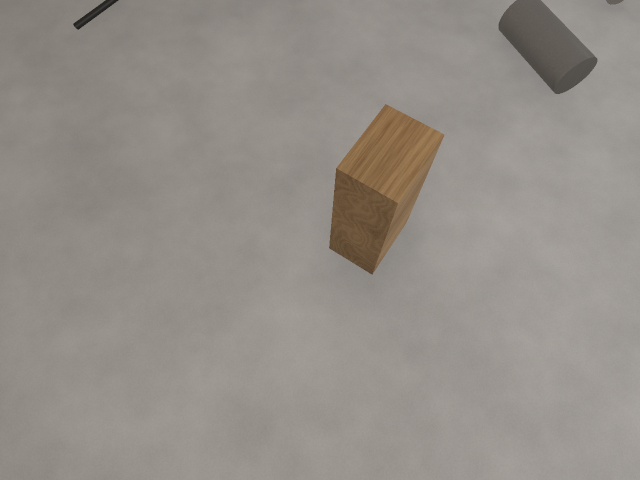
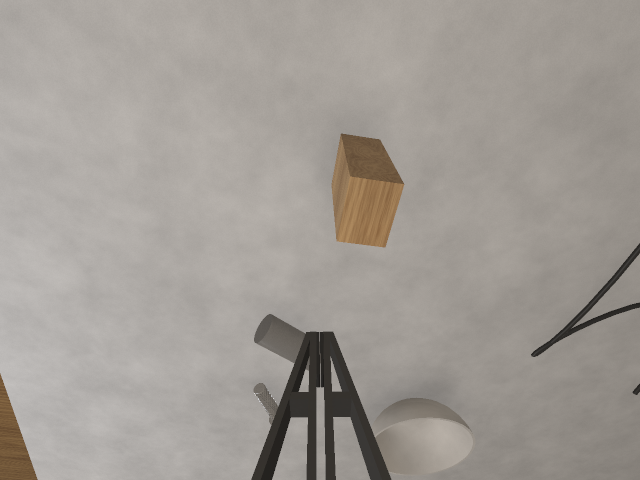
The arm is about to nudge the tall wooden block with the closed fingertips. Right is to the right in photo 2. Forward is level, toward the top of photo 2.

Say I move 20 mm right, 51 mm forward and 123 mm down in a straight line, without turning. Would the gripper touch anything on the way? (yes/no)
no
